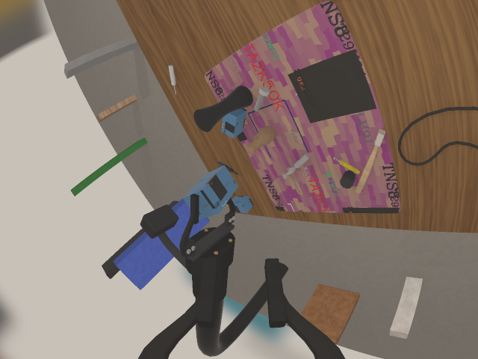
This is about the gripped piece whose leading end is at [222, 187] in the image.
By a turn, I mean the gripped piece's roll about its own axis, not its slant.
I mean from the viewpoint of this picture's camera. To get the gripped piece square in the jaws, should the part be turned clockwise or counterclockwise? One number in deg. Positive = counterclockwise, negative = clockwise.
-16
